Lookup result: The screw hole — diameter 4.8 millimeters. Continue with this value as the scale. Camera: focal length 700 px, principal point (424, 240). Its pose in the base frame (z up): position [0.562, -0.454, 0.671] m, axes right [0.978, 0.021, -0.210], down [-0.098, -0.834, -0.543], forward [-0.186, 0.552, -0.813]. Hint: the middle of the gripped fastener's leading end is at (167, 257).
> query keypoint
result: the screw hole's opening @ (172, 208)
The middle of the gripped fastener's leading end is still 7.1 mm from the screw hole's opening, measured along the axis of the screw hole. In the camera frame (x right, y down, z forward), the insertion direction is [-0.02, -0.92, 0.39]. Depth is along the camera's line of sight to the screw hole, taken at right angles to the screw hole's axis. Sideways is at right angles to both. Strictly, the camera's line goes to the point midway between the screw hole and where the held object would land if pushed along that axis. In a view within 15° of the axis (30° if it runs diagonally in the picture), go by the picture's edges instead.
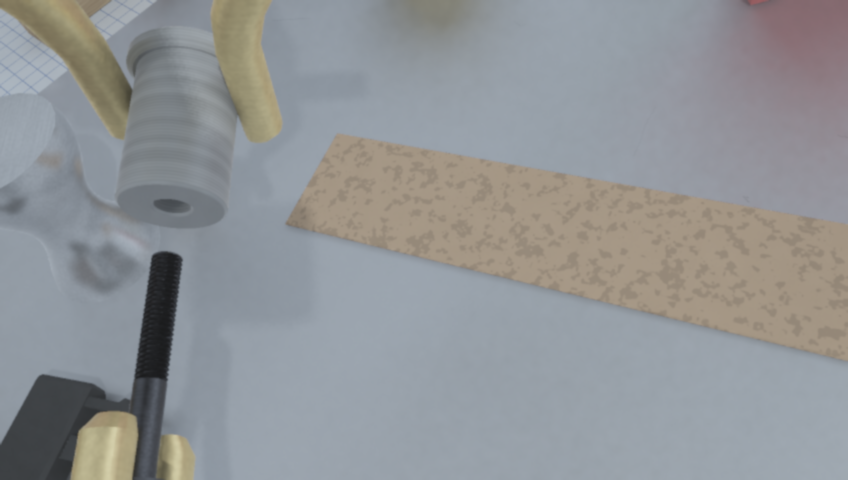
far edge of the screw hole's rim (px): (171, 215)
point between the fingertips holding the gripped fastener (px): (144, 428)
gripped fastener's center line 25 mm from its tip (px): (140, 454)
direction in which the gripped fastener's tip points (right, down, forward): [-0.05, -0.88, 0.47]
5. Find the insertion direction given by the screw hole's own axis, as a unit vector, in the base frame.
[0.00, 0.98, 0.19]
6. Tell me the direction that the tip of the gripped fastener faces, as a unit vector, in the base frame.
[-0.05, 0.99, 0.11]
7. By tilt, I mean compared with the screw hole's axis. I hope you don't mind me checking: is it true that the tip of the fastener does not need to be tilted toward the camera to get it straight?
No
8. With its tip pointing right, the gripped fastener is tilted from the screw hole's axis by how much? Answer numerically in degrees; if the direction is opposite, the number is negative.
0.0
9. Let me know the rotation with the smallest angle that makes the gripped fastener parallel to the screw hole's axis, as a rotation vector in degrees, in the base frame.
[5, 1, -3]
